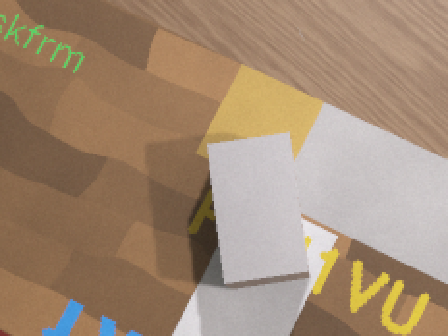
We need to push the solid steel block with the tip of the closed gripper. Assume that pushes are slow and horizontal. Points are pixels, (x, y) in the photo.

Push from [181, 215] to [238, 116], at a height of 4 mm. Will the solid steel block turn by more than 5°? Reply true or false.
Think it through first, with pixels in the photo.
In the photo, it goes mostly up.
The center of mass is at [259, 212].
The push's line passes left of the center of mass.
Pushing up, left of the center of mass, turns it clockwise.
Answer: true
